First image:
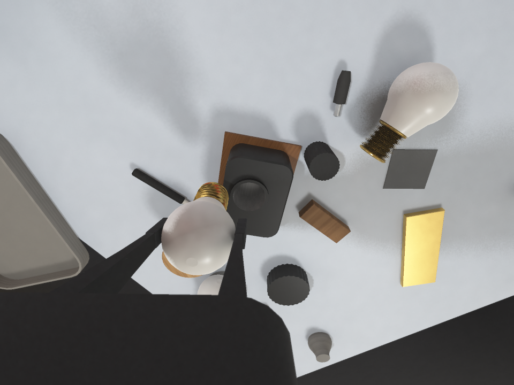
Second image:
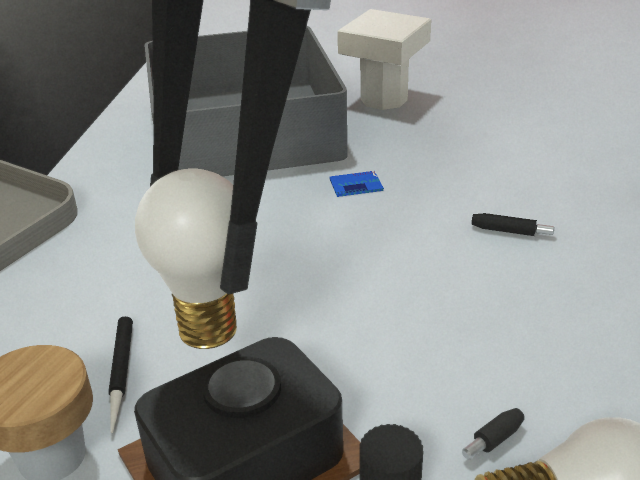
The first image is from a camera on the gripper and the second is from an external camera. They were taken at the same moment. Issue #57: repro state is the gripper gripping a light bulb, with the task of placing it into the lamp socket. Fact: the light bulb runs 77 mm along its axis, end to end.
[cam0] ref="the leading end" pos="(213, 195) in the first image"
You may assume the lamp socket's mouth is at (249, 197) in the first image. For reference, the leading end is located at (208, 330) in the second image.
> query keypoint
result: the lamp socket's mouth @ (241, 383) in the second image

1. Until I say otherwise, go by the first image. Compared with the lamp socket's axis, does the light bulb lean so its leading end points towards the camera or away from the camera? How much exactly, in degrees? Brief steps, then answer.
Leading end at (213, 195)
50 mm back along its center line: (201, 232)
If it were straight, that would be at (201, 233)
The difference has a component of 0.6 px towards the camera
At about 1.25 px/mm, that's 0.6 / 1.25 = 0.5 mm
Its rear end leans asin(0.5 / 50) = 1° that way, so its leading end points away from the camera
Final answer: 1 deg away
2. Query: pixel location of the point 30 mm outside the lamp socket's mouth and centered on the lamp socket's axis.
(248, 216)
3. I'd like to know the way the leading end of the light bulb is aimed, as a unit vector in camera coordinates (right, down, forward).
[0.00, -0.46, 0.89]
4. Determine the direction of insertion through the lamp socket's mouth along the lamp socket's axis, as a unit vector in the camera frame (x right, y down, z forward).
[0.01, -0.47, 0.88]
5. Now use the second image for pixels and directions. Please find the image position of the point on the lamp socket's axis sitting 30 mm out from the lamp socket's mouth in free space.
(234, 328)
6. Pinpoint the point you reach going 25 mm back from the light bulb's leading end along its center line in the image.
(202, 285)
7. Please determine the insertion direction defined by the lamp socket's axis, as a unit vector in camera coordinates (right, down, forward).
[0.03, 0.81, 0.58]
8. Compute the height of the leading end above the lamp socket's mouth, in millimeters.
7.7
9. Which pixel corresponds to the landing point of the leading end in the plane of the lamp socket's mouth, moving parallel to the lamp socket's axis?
(210, 344)
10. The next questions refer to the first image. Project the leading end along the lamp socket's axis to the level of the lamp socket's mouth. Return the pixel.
(214, 191)
